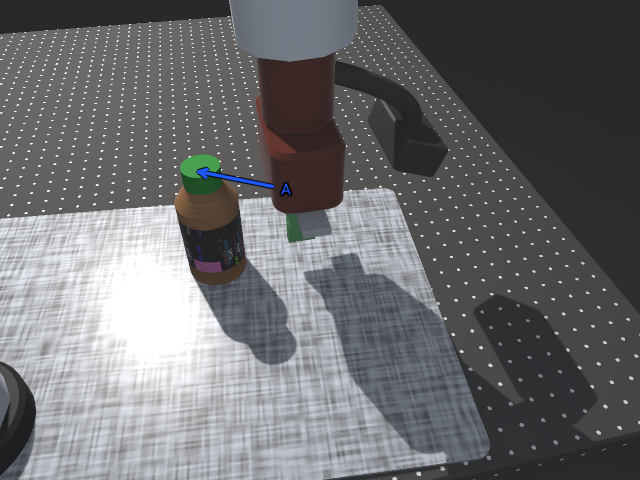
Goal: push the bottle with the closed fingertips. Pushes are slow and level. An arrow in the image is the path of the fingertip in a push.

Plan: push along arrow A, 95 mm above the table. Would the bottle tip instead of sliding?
Yes.
